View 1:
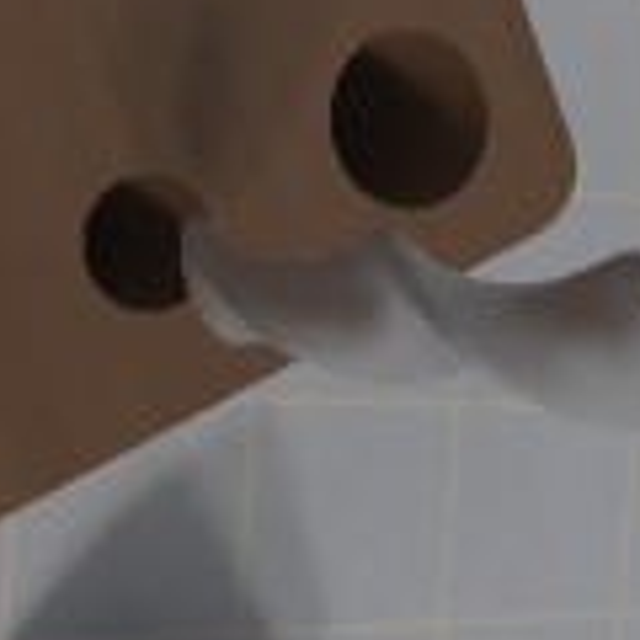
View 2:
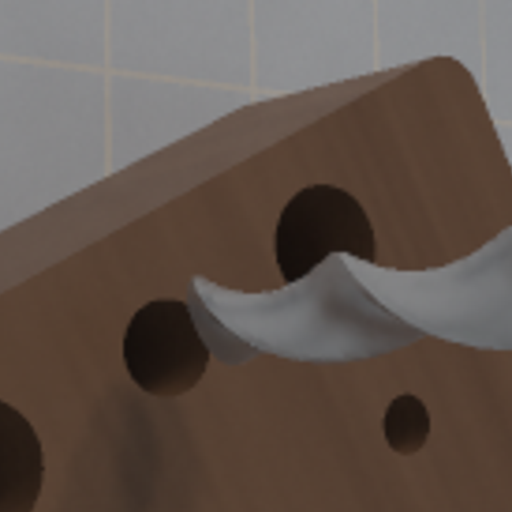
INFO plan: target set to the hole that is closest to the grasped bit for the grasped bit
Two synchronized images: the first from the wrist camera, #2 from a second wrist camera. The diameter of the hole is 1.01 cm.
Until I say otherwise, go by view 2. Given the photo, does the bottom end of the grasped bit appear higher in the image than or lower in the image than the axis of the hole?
Higher

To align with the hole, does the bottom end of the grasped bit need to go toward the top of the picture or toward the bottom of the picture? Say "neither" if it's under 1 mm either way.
Down

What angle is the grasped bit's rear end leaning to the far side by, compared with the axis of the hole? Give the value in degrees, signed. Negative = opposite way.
-3

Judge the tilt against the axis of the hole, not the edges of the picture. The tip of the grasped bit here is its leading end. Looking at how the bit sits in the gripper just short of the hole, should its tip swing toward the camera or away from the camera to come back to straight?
Its tip should swing 3° toward the camera.
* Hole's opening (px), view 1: [150, 243]
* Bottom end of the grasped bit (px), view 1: [218, 281]
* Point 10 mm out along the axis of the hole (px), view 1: [211, 249]
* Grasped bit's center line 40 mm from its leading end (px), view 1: [570, 330]
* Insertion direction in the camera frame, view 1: [-0.65, -0.07, 0.76]
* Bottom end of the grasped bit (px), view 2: [215, 321]
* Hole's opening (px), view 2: [167, 347]
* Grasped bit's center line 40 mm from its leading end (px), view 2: [476, 291]
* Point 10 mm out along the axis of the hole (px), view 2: [223, 343]
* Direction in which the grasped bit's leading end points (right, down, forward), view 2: [-0.71, 0.11, 0.70]
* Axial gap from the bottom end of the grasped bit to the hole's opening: 0.010 m
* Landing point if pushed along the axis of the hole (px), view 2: [160, 326]
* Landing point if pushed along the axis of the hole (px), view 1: [158, 273]
